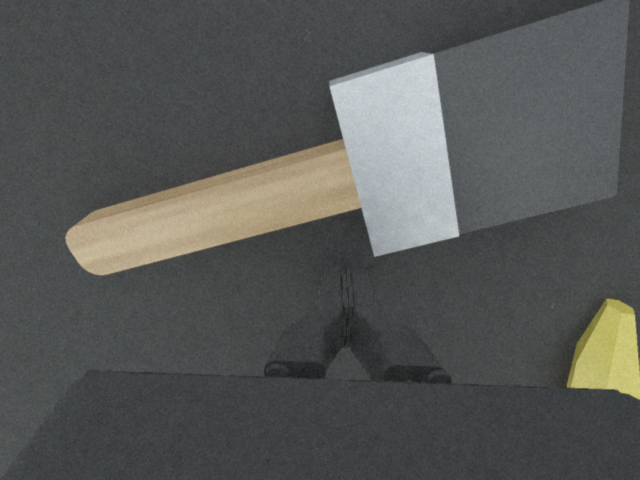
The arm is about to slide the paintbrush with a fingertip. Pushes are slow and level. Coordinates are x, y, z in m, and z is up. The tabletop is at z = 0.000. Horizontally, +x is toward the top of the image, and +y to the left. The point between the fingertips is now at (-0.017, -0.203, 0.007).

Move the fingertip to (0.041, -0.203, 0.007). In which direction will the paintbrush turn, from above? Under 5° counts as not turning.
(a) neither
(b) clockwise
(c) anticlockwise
b
